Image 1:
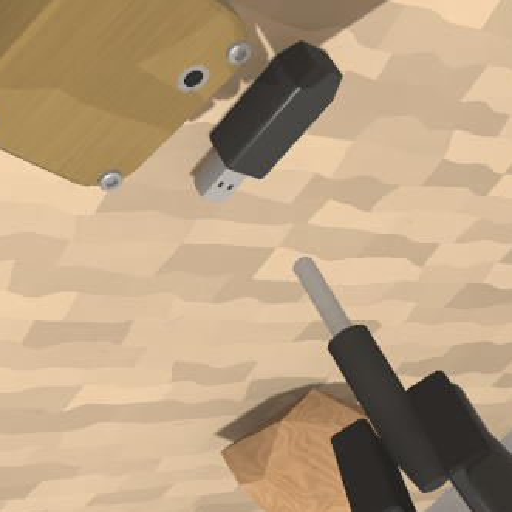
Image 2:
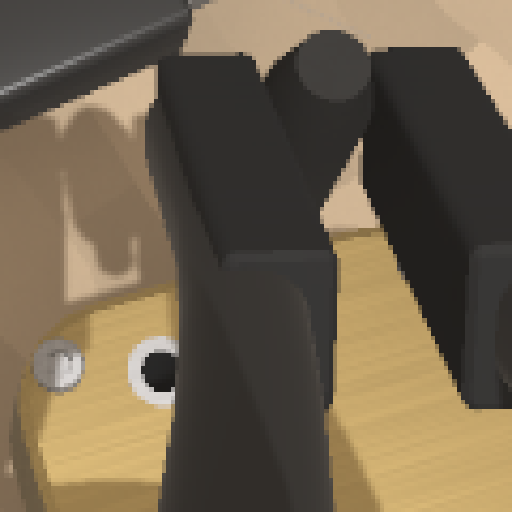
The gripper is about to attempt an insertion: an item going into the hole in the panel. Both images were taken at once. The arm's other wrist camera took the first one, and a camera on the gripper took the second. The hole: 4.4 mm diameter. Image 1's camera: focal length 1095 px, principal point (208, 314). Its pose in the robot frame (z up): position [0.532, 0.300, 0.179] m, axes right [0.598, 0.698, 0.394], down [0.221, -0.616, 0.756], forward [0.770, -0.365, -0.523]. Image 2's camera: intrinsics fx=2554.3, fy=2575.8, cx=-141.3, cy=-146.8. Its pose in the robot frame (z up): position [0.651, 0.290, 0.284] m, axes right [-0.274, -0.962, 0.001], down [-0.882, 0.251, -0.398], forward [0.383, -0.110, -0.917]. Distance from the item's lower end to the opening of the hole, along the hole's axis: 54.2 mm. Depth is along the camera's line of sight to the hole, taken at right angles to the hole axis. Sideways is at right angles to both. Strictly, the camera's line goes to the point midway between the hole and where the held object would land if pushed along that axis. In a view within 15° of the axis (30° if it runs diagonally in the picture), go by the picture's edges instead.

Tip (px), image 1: (301, 262)
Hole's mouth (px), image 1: (193, 78)
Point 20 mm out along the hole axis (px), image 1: (231, 142)
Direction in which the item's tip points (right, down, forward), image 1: [-0.40, -0.76, 0.50]
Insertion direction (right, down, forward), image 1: [-0.39, -0.76, 0.52]
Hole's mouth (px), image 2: (162, 371)
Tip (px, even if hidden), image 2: (237, 263)
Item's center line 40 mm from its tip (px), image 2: (314, 105)
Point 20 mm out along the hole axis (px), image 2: (184, 326)
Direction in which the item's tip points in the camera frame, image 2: [0.00, 0.42, 0.91]
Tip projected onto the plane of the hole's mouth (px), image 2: (165, 396)
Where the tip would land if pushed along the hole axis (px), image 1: (187, 72)

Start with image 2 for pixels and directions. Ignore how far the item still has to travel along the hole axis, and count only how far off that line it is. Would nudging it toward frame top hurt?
No

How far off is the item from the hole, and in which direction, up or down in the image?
2.7 mm down

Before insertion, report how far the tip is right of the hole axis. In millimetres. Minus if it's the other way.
0.3

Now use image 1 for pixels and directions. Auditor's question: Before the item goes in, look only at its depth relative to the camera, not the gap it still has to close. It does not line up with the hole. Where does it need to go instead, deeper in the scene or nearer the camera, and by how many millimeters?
Deeper in the scene, 2.6 mm

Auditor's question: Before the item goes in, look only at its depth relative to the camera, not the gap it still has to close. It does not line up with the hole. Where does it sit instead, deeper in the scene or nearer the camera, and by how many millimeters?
Nearer the camera, 2.6 mm
